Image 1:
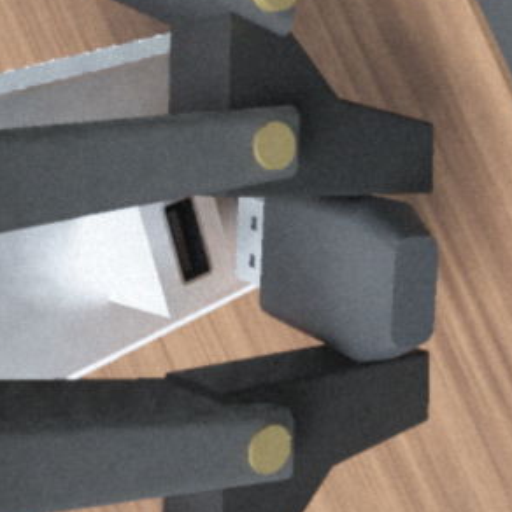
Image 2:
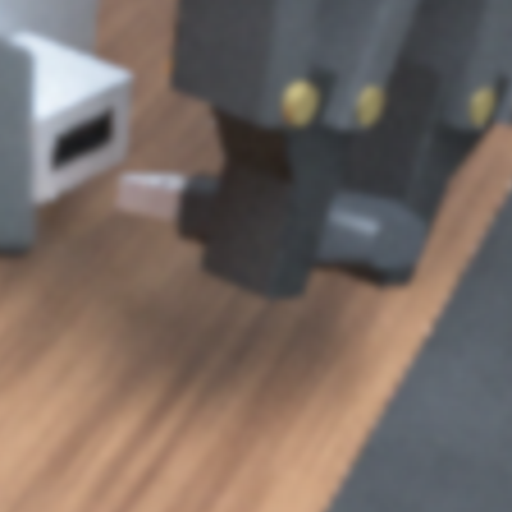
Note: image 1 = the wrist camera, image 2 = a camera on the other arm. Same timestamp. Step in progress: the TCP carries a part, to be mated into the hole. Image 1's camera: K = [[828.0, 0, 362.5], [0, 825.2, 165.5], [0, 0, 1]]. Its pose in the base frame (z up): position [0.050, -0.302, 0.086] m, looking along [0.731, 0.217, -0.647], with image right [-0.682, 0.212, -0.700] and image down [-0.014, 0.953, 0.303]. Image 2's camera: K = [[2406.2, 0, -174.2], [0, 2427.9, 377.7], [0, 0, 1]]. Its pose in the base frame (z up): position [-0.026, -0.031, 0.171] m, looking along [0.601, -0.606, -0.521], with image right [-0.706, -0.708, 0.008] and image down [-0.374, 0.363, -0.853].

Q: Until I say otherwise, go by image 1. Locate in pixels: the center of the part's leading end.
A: (250, 235)
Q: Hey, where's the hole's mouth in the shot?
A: (187, 239)
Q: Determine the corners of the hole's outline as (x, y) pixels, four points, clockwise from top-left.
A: (163, 206), (190, 195), (211, 270), (184, 283)
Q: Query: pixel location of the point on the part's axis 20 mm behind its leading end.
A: (318, 258)
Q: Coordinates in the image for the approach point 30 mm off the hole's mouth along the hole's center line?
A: (312, 258)
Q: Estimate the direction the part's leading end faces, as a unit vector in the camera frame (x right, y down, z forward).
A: [-0.54, -0.08, 0.84]
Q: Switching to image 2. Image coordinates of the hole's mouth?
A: (82, 139)
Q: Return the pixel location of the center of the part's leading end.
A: (144, 191)
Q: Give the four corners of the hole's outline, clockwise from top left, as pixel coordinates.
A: (54, 136), (112, 109), (110, 142), (52, 169)
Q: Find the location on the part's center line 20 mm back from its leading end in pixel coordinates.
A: (265, 216)
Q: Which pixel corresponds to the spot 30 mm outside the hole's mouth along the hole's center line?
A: (259, 212)
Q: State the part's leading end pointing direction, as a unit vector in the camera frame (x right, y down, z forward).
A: [-0.69, -0.21, 0.69]
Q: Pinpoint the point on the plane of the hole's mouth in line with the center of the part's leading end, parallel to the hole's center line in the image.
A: (80, 164)
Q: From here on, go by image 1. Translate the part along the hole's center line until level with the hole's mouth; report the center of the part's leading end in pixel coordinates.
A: (208, 230)
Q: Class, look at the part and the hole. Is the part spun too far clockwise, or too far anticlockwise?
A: clockwise
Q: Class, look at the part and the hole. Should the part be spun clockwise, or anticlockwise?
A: anticlockwise
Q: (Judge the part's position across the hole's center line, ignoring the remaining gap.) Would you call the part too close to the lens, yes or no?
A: No
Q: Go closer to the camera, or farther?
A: Closer.
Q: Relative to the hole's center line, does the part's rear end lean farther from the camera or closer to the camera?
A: Closer
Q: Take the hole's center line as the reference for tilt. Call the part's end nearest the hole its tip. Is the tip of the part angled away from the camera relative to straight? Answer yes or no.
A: yes
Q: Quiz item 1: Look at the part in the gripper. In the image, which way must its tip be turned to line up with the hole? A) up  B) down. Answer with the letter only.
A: B
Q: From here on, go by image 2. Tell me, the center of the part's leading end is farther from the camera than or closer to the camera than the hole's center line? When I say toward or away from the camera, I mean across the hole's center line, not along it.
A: Farther
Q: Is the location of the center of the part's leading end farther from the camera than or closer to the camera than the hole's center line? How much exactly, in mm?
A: 2.1 mm farther
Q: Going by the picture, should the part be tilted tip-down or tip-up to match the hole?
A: tip-up
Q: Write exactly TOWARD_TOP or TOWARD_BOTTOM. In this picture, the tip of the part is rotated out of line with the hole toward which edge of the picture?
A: TOWARD_BOTTOM
